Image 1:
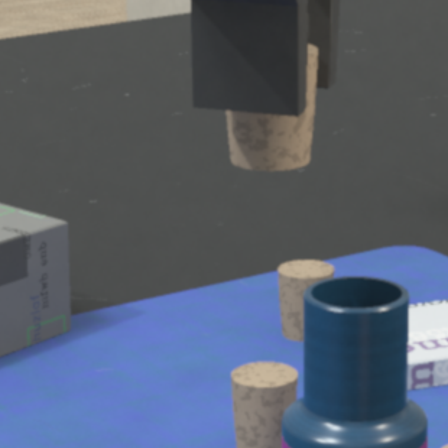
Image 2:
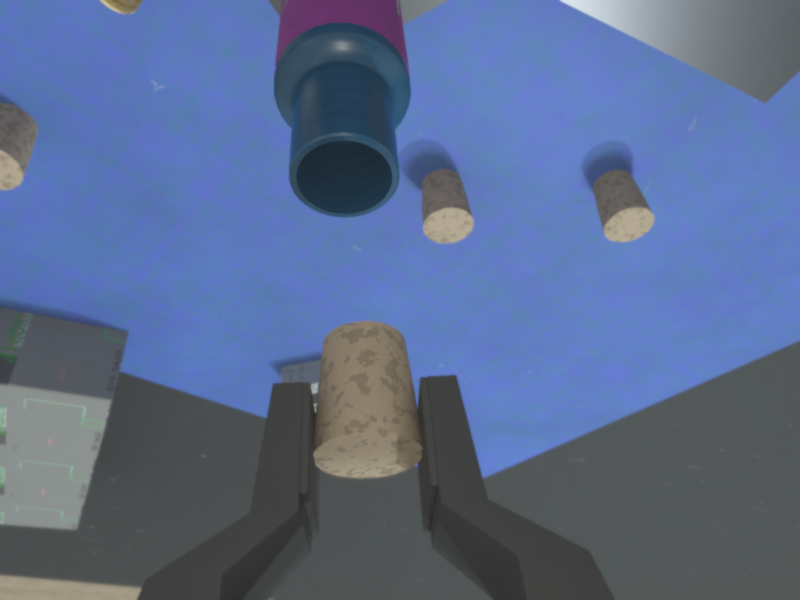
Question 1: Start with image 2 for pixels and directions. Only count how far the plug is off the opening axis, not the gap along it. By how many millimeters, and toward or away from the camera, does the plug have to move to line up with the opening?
17.1 mm toward the camera.
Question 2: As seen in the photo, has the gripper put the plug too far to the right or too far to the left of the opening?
It has put it too far to the right.
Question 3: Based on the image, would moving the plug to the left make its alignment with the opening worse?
No
